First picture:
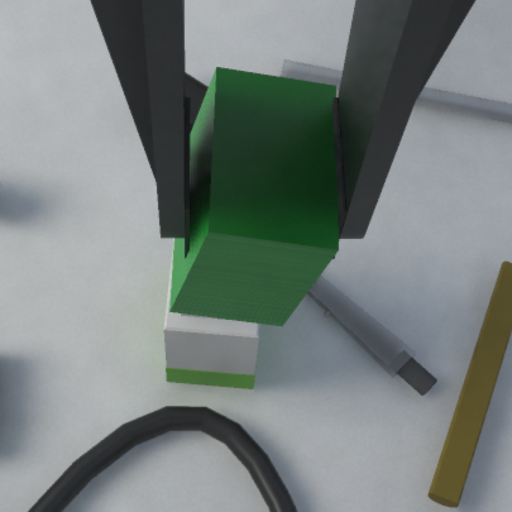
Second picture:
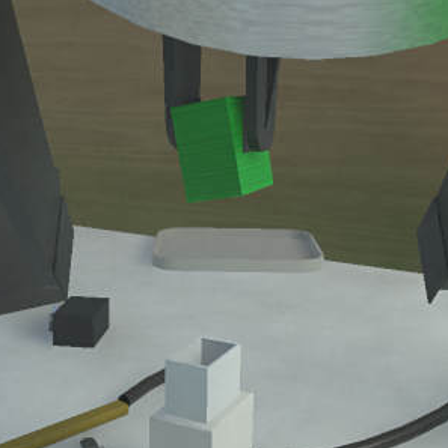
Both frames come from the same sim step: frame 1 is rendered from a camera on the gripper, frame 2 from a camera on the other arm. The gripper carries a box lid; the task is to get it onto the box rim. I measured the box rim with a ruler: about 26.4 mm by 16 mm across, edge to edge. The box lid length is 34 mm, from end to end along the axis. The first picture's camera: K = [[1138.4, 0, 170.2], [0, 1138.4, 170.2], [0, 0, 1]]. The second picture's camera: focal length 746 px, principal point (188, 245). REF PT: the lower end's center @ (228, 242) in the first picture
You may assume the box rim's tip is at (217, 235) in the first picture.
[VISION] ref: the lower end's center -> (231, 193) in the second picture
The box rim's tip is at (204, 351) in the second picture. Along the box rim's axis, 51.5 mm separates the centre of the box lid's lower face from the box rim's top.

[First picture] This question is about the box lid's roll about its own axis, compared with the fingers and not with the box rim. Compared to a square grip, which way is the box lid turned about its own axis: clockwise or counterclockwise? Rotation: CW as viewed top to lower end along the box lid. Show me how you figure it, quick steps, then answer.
Across its lower end, its midline runs from (174, 235) to (283, 250)
Square in the fingers, that would run from (174, 237) to (283, 247)
So it's rolled about 3° clockwise
So: clockwise
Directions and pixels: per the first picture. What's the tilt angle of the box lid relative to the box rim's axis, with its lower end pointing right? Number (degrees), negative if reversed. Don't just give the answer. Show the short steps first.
Lower end at (228, 242)
30 mm back along its center line: (269, 166)
If it were straight, that would be at (232, 162)
The difference has a component of 36.9 px right
At about 5.96 px/mm, that's 36.9 / 5.96 = 6.2 mm
Its top leans asin(6.2 / 30) = 12° that way, so its lower end points left
So: -12
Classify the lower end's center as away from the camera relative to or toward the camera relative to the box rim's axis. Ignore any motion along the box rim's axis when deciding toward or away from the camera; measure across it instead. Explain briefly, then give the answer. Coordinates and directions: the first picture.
The first picture: lower end at (228, 242), box rim at (217, 235)
The second picture: lower end at (231, 193), box rim at (204, 351)
Let g be the gap along the axis, d the offset away from the first picture's camera, and s the offset to the right in the first picture
s ≈ 2.5 mm
In the first picture it looks -1.3 mm out along the axis: 0.46 g + 0.89 d - 0.01 s = -1.3
In the second picture it looks 57.6 mm out along the axis: 0.93 g - 0.33 d + 0.15 s = 57.6
Solving: g = 51.6 mm, d = -28.1 mm
So: toward
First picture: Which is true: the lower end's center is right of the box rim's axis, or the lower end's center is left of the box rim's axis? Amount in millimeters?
right, 2.5 mm
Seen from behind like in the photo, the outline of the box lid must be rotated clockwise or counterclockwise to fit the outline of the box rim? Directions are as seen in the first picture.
clockwise
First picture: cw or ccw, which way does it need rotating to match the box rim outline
cw
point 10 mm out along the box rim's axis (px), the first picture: (218, 216)
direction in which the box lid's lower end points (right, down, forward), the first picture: [-0.18, 0.48, 0.86]
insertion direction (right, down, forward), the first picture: [0.02, 0.51, 0.86]
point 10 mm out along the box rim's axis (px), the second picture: (204, 324)
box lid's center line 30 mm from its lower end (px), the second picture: (218, 111)
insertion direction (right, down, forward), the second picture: [-0.01, 0.97, 0.23]
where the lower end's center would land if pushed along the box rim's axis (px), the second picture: (228, 326)
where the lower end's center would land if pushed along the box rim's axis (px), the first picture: (224, 343)
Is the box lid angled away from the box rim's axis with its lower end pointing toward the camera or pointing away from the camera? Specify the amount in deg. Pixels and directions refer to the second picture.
toward, 5 degrees
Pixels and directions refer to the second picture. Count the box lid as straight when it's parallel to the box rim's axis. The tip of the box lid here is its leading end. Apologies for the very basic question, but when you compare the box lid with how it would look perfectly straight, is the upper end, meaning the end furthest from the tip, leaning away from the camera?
Yes
